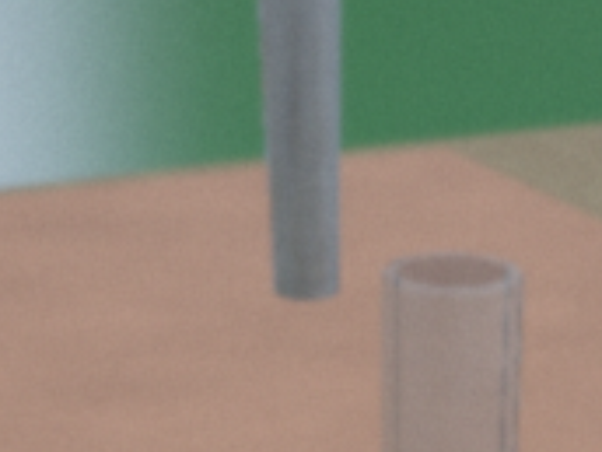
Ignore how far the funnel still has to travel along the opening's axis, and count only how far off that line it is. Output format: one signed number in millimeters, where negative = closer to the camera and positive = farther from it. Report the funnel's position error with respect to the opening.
-17
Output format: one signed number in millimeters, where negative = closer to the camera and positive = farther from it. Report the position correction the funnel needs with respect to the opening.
17
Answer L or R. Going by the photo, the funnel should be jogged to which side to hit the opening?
R
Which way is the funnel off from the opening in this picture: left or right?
left
